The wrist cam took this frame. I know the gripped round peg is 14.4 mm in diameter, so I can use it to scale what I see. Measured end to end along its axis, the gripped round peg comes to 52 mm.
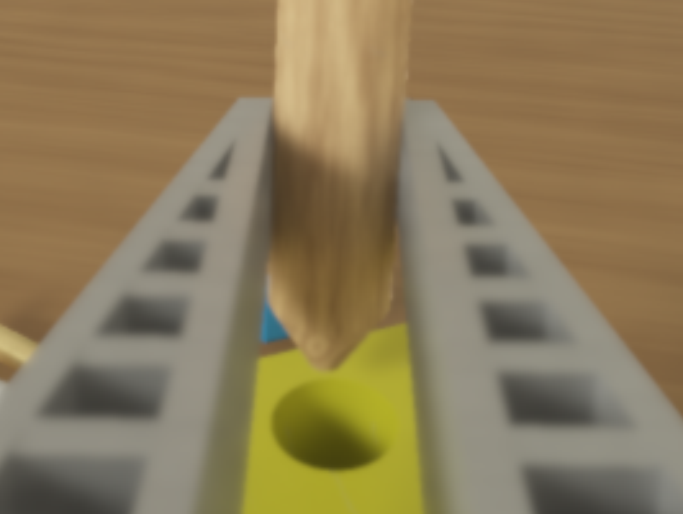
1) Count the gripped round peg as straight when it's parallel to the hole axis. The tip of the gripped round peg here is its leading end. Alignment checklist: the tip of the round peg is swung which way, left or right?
left
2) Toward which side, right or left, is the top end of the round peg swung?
right
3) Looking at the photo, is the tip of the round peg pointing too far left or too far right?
It's pointing too far left.
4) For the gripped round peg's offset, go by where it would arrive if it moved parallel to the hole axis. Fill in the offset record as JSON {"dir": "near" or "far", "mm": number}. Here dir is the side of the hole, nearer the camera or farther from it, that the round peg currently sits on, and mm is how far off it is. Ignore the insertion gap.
{"dir": "far", "mm": 5.8}
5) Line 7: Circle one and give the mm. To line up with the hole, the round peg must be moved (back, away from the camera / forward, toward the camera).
Forward, toward the camera, 5.8 mm
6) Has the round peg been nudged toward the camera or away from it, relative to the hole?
Away from it
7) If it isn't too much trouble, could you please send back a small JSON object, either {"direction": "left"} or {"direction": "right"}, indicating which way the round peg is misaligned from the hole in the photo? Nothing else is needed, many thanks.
{"direction": "left"}
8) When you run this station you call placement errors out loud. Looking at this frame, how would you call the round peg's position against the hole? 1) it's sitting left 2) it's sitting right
1
